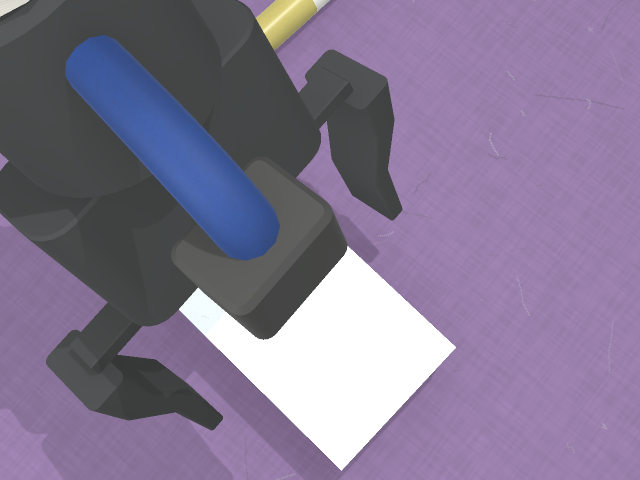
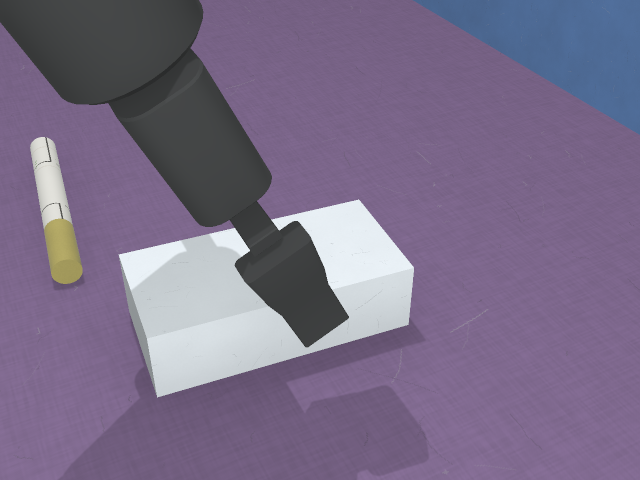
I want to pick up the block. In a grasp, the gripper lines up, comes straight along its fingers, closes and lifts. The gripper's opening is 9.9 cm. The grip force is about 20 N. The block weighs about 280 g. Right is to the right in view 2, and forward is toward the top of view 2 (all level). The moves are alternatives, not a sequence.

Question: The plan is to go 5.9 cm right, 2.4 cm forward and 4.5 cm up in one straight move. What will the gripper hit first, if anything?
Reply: Nothing

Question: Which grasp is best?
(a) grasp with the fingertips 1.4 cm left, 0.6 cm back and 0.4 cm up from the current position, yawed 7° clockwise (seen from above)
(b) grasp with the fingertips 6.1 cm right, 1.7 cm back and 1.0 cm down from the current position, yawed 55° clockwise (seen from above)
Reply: (a)

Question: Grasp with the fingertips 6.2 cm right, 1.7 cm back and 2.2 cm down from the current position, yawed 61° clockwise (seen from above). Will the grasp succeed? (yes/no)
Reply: no

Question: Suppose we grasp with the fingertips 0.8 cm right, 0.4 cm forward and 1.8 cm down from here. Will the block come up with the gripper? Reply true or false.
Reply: true
